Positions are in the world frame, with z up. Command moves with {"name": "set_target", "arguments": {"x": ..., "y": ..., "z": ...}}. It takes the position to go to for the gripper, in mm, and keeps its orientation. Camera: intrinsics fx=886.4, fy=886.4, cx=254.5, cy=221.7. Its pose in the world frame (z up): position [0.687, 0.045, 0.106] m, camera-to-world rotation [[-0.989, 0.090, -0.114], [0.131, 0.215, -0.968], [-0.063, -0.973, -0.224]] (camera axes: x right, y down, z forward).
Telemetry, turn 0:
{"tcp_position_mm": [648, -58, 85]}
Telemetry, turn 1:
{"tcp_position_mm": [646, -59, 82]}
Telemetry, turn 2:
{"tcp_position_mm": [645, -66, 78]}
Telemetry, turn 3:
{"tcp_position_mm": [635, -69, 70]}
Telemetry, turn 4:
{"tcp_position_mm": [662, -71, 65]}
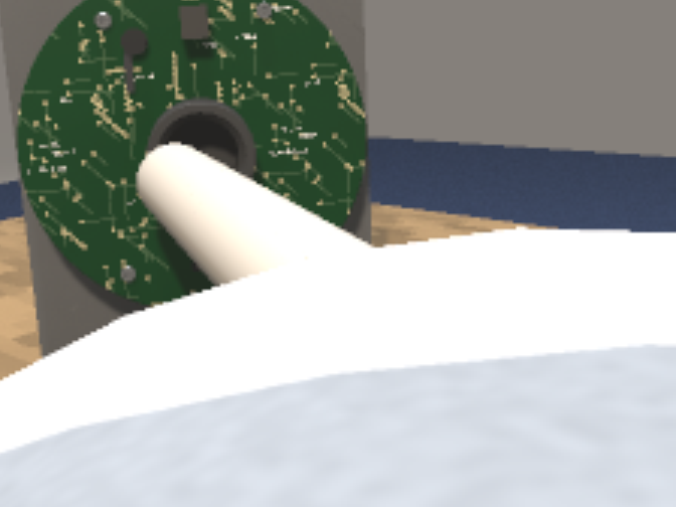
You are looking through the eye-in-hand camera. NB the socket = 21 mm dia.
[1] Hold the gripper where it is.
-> {"name": "set_target", "arguments": {"x": 662, "y": -71, "z": 65}}
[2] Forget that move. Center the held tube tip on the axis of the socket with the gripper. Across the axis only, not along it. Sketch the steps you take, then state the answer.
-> Now at [662, -71, 65]
Move by [-8, 0, 6]
x: 662 - 8 = 654
y: -71 + 0 = -71
z: 65 + 6 = 71
Final answer: {"name": "set_target", "arguments": {"x": 654, "y": -71, "z": 71}}
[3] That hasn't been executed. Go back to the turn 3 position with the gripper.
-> {"name": "set_target", "arguments": {"x": 635, "y": -69, "z": 70}}
